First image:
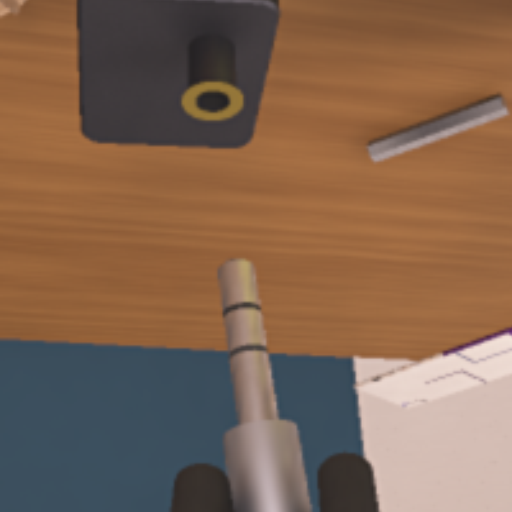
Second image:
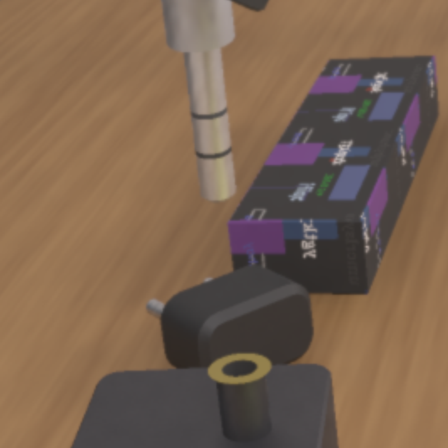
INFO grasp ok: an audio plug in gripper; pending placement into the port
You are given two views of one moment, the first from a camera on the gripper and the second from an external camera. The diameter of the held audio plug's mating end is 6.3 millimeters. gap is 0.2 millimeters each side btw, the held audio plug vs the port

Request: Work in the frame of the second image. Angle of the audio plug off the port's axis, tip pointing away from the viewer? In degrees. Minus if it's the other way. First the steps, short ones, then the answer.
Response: If it were straight, the audio plug would be seen about 69° from end-on
It's seen about 63° from end-on
Its rear end leans 69 - 63 = 6° toward the viewer, so its tip points away from the viewer
Final answer: 6
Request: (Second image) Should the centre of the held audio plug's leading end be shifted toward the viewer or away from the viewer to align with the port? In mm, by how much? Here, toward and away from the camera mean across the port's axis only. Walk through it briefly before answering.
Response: The second image: tip at (218, 197), port at (239, 368)
The first image: tip at (234, 264), port at (212, 101)
Let g be the gap along the axis, d the offset away from the second image's camera, and s the offset to the right in the second image
s ≈ 0.0 mm
In the second image it looks 30.5 mm out along the axis: 0.89 g + 0.46 d = 30.5
In the first image it looks 3.0 mm across the axis (right is positive): -1.0 d - 0.06 s = 3.0
Solving: g = 35.8 mm, d = -3.0 mm
Final answer: Away, 3.0 mm
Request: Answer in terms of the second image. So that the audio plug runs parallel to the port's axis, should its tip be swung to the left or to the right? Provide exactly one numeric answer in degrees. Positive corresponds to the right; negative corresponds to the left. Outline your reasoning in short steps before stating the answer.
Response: Tip at (218, 197)
30 mm back along its center line: (200, 39)
If it were straight, that would be at (198, 33)
The difference has a component of 1.4 px to the right
At about 5.89 px/mm, that's 1.4 / 5.89 = 0.2 mm
Its rear end leans asin(0.2 / 30) = 0° that way
Final answer: 0
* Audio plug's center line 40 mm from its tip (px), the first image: (269, 498)
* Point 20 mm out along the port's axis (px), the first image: (215, 188)
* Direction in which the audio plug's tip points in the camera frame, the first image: [-0.15, -0.82, 0.56]
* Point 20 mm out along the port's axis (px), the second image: (227, 271)
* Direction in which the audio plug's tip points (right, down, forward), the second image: [0.12, 0.87, 0.47]
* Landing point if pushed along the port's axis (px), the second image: (240, 375)
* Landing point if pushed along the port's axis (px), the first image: (228, 100)
